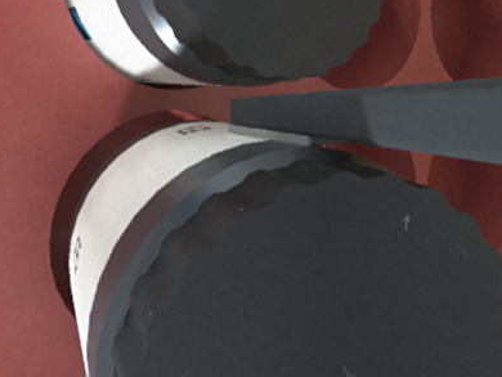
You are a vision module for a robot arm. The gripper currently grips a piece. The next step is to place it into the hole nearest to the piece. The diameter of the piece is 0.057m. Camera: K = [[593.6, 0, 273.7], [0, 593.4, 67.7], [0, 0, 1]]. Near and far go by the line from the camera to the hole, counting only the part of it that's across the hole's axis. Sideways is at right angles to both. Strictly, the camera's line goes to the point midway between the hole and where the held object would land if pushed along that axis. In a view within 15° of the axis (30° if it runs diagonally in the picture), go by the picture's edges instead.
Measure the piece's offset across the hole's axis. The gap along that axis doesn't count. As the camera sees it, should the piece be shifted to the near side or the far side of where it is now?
the far side

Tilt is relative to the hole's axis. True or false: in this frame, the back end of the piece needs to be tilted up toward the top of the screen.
True

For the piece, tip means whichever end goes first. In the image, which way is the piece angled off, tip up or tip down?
Tip up

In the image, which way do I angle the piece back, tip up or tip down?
Tip down

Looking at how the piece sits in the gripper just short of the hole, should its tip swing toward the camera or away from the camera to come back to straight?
Its tip should swing 12° toward the camera.

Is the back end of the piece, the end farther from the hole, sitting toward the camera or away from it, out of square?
Toward the camera

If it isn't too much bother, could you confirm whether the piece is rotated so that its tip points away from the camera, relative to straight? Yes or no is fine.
Yes
